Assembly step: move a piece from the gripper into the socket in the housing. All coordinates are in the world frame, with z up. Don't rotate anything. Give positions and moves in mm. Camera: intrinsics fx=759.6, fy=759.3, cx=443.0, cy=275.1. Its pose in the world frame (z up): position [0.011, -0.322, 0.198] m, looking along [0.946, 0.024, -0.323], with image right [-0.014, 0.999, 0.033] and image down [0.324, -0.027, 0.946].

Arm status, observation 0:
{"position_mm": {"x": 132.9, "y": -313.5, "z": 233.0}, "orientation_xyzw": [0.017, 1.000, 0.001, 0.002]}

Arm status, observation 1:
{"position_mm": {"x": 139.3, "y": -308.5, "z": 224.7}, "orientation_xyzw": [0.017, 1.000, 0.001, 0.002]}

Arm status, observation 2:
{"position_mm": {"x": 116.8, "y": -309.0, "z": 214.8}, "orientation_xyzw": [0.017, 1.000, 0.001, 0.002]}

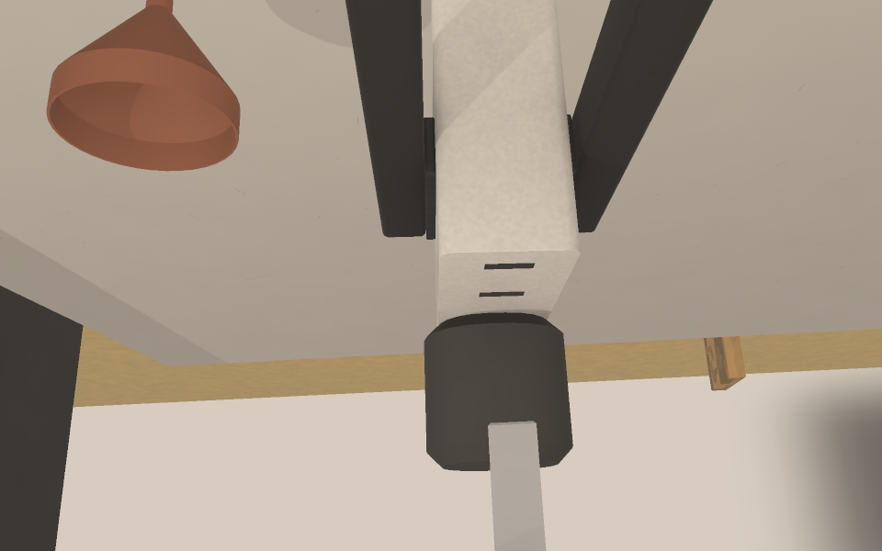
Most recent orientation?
[0.017, 1.000, 0.001, 0.002]

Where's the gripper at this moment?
{"x": 116.8, "y": -309.0, "z": 214.8}

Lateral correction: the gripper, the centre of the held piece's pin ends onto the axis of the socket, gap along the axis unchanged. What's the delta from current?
{"x": 0.0, "y": 0.3, "z": 0.0}
